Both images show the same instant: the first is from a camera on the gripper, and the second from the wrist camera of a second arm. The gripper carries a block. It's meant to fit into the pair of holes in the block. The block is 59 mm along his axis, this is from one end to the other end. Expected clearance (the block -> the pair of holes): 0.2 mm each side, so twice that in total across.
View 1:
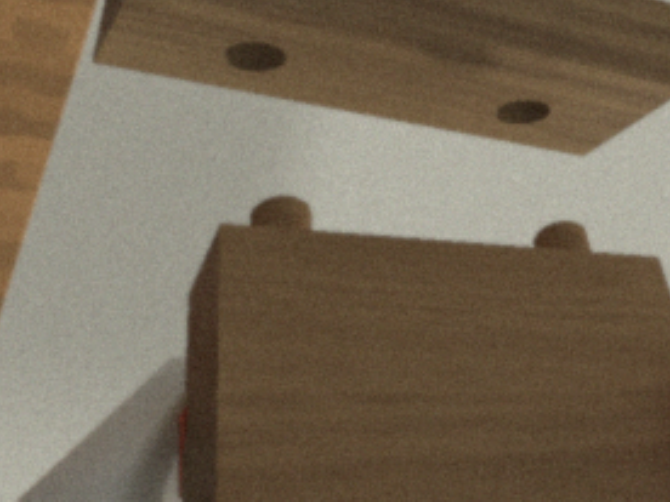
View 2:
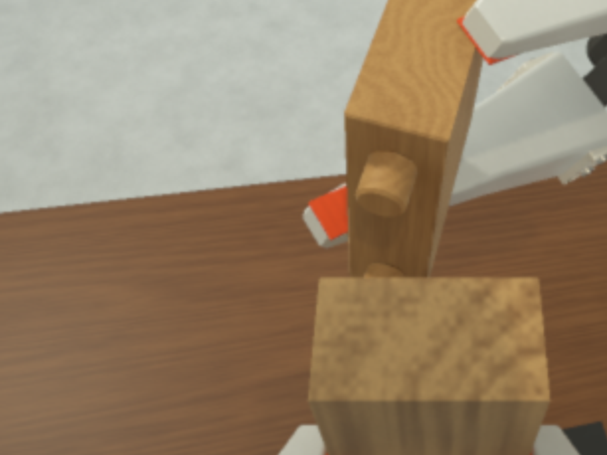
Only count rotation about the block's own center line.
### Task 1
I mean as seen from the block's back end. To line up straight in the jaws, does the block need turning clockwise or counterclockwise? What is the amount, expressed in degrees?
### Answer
Counterclockwise, 23°
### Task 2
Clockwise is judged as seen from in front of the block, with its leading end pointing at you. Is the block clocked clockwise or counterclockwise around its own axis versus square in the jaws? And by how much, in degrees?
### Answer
Counterclockwise, 23°
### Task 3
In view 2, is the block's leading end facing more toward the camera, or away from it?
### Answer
Toward
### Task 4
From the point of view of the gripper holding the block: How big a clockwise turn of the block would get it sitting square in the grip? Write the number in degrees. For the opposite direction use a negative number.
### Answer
-23
